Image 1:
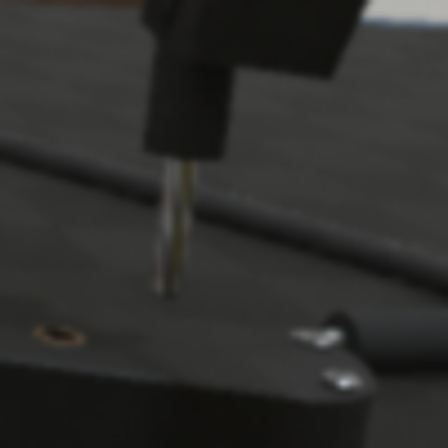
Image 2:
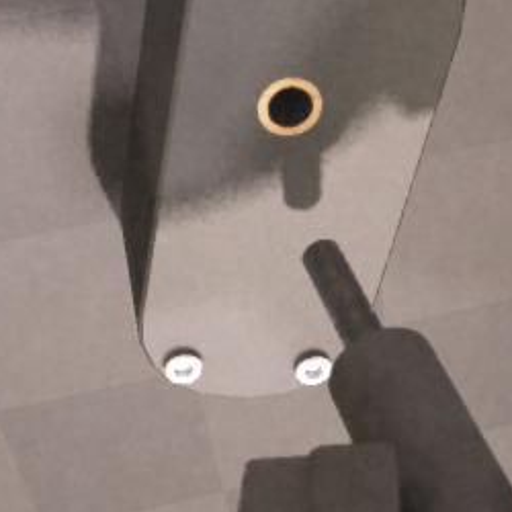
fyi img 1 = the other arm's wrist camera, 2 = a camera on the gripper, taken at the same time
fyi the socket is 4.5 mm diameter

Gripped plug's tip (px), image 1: [165, 295]
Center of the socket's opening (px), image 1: [59, 335]
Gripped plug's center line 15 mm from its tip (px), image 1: [180, 177]
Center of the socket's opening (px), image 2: [290, 107]
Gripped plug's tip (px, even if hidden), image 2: [319, 252]
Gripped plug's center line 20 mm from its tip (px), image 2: [388, 385]
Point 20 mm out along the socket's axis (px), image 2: [337, 234]
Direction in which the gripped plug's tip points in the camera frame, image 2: [-0.33, -0.64, 0.69]
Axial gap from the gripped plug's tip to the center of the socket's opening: 5.6 mm
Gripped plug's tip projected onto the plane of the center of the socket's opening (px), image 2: [307, 218]
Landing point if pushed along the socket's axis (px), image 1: [157, 337]
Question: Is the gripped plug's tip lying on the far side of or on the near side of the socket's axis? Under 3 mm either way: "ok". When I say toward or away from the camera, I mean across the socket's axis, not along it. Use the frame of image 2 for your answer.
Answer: Far side
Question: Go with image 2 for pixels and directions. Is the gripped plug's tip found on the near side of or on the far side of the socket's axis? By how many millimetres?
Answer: 13.2 mm to the far side
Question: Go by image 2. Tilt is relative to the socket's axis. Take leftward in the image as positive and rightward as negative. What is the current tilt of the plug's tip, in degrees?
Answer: 5°
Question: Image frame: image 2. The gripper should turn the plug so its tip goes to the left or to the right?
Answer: So the tip goes to the right.
